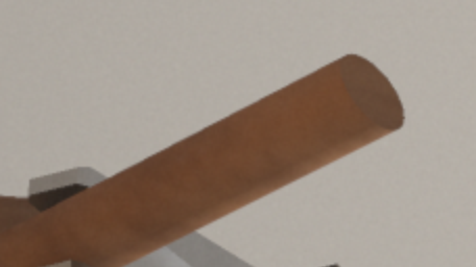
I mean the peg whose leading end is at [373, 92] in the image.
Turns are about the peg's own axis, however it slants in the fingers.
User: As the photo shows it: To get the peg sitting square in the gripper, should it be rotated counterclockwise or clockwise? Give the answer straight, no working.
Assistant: clockwise
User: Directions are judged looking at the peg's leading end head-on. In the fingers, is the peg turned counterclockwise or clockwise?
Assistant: counterclockwise
